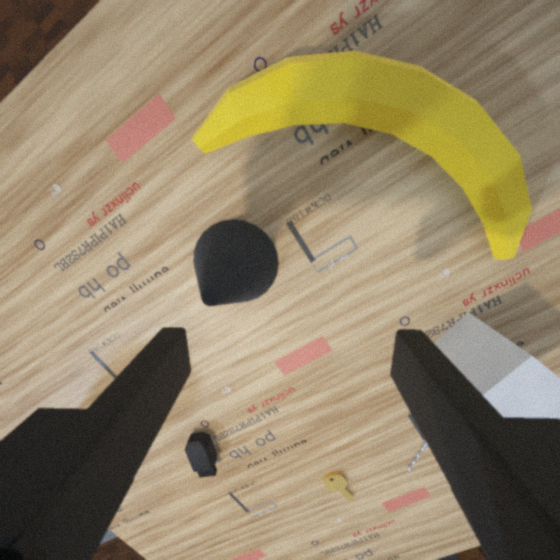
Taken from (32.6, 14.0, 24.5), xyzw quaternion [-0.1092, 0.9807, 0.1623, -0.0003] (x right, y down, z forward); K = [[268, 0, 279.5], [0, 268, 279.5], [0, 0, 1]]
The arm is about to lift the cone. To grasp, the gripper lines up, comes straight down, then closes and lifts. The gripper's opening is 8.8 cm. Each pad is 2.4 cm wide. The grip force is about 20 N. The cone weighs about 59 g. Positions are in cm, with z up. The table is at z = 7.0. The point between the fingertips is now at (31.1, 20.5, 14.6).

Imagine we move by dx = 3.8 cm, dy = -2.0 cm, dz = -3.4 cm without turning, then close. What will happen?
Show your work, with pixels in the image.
Open fingertips: (145, 268) and (311, 268)
Their height above the table: 4.1 cm
Way in: clear.
The fingers overlap it by 2.1 cm from their tips.
Width at the pads: 2.5 cm
Once gripped, the pads press on it about 20° from head-on.
Weight: about 59 g
Center of mass: (230, 270), 0.4 cm horizontally from the middle of where it's gripped
The pads can hold that.
Answer: It's held firmly, and lifts cleanly.

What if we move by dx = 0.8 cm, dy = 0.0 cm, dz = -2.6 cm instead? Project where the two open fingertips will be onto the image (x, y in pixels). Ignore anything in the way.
(191, 320) and (360, 321)

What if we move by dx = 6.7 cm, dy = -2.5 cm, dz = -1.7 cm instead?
(63, 255) and (253, 255)

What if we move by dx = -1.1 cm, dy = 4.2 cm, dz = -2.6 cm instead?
(216, 390) and (369, 393)

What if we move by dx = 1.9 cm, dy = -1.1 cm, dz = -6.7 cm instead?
(198, 273) and (332, 273)
